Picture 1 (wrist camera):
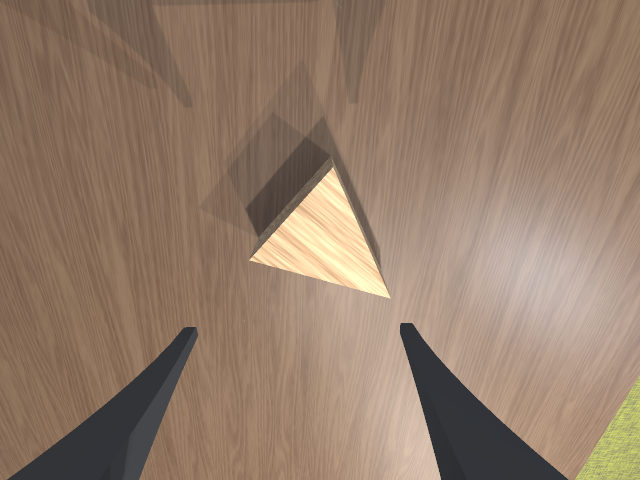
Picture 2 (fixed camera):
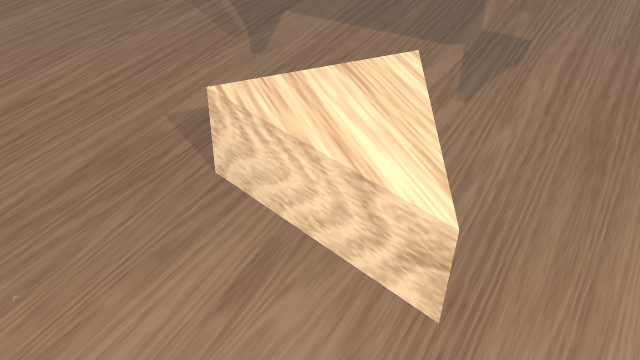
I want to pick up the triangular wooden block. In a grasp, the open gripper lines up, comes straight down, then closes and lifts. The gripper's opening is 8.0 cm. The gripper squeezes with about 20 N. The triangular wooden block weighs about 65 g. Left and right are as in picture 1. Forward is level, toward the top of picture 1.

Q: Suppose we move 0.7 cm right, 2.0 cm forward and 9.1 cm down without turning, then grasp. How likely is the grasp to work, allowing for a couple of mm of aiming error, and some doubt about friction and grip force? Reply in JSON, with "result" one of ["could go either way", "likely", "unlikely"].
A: {"result": "could go either way"}
